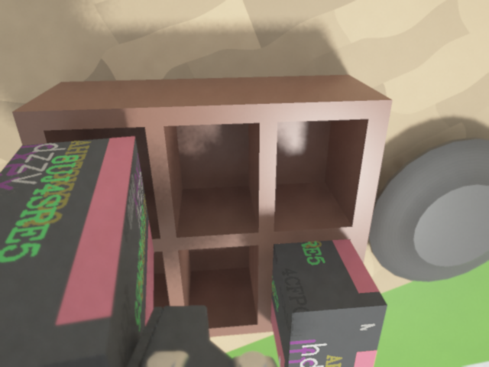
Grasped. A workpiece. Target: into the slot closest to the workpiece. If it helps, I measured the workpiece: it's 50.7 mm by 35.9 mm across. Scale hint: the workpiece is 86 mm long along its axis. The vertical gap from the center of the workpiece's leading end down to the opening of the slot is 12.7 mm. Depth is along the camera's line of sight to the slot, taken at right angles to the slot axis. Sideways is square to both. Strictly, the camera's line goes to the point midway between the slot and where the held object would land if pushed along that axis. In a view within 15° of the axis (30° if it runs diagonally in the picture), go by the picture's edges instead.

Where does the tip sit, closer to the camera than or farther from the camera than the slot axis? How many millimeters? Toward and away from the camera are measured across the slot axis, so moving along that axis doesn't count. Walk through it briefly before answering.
Tip at [95, 204], slot at [107, 189]
Gap along the axis ≈ 12.7 mm
Pushed straight in, it lands at [103, 188]
Its miss has a component of 0.0 px closer to the camera
Scale that way ≈ 2.16 px/mm
Offset = 0.0 / 2.16 = 0.0 mm
Answer: 0.0 mm
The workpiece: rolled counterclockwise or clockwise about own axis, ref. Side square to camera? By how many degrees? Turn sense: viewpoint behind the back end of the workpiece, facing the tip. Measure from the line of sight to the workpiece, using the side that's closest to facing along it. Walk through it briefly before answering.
Across its tip, its midline runs from [43, 210] to [145, 198]
Square to the camera, that would run from [41, 192] to [144, 214]
So it's rolled about 23° counterclockwise
Answer: counterclockwise, 23 degrees
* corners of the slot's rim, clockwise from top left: [43, 130], [145, 126], [160, 238], [74, 244]
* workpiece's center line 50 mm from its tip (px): [67, 308]
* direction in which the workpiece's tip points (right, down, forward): [-0.21, -0.48, 0.85]
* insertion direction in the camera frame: [-0.10, -0.46, 0.88]
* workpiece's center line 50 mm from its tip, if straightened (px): [41, 306]
